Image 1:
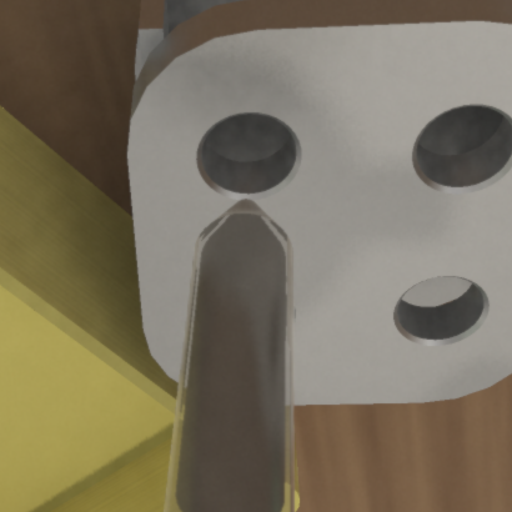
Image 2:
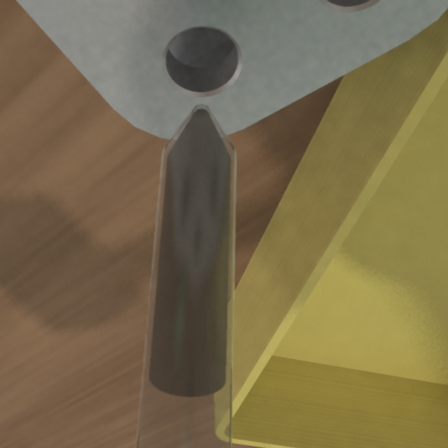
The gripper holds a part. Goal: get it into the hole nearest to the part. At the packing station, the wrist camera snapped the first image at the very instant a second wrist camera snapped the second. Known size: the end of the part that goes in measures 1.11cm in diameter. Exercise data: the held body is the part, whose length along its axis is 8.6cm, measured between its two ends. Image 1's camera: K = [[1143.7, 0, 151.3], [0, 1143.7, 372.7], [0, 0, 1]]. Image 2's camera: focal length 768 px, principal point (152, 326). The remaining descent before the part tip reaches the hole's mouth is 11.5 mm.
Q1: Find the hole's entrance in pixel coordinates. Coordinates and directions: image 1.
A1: (248, 157)
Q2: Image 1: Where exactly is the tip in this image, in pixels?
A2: (246, 208)
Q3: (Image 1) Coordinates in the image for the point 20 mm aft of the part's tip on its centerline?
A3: (240, 309)
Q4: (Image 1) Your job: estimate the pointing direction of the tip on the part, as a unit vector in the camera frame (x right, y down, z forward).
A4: [0.09, -0.64, 0.77]
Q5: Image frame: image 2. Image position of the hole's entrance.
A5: (201, 63)
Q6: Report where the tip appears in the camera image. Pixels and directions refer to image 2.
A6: (201, 110)
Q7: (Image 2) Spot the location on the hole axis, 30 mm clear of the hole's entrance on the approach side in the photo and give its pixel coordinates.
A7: (205, 187)
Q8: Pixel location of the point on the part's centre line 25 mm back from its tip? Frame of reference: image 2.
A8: (194, 236)
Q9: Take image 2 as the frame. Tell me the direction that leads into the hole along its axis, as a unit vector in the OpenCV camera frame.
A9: [0.03, -0.79, 0.62]
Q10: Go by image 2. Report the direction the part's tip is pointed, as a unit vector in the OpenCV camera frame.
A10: [0.07, -0.84, 0.53]
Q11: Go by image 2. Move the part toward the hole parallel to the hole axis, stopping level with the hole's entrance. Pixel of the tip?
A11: (200, 68)
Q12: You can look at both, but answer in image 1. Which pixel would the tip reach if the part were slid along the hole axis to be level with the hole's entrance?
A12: (243, 153)
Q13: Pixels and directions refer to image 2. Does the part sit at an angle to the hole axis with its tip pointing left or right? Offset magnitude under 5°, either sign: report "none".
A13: none
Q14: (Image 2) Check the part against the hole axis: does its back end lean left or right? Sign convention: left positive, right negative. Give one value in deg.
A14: 3.1
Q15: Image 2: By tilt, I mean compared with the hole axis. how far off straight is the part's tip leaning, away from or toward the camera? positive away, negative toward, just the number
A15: -5.5°
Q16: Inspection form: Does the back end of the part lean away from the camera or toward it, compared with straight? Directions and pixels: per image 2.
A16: The back end leans 5.5° away from the camera.
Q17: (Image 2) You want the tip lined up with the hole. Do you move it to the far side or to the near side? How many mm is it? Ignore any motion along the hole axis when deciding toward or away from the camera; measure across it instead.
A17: near side, 0.9 mm
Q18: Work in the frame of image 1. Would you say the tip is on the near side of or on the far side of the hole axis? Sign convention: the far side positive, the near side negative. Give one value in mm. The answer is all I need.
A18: -0.7
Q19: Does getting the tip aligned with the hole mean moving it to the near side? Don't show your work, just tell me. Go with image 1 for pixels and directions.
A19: no
